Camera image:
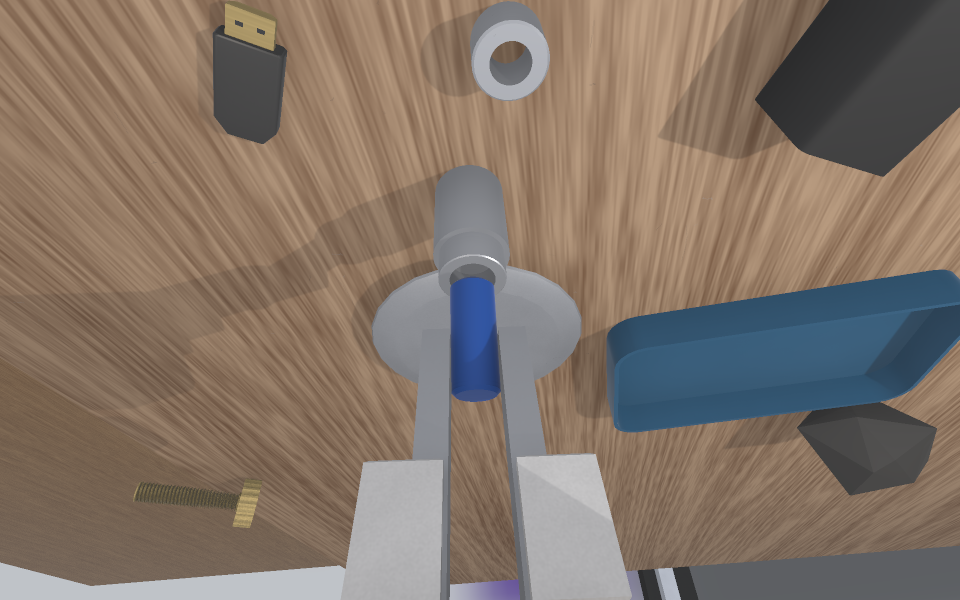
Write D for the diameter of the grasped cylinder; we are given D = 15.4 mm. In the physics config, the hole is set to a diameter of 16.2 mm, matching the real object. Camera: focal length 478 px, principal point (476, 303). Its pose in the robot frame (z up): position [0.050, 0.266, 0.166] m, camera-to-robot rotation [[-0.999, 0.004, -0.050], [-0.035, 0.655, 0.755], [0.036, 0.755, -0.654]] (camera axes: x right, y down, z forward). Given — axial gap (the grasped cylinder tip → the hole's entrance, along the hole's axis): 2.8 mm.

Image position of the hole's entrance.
(472, 280)

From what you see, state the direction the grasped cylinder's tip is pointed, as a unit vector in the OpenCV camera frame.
[-0.04, -0.89, 0.46]

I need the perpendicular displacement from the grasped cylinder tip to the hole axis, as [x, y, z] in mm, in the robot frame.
[-0.3, 0.0, 0.0]

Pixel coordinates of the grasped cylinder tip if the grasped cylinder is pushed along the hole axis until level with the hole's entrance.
(471, 280)

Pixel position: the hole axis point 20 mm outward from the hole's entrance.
(474, 324)

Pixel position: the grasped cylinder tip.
(471, 286)

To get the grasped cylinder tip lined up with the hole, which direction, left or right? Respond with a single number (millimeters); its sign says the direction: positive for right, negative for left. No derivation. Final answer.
0.3

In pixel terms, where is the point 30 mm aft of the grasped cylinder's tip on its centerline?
(475, 368)

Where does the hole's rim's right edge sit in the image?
(495, 279)

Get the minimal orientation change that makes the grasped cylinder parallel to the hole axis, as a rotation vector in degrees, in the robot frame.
[13, 1, 0]

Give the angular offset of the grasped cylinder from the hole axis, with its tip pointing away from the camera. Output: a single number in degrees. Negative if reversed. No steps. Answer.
-13

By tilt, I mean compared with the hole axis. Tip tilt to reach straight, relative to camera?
13° away from the camera.

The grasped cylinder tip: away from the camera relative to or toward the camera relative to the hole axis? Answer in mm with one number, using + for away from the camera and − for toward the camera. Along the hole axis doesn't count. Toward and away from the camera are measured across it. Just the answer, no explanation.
0.0
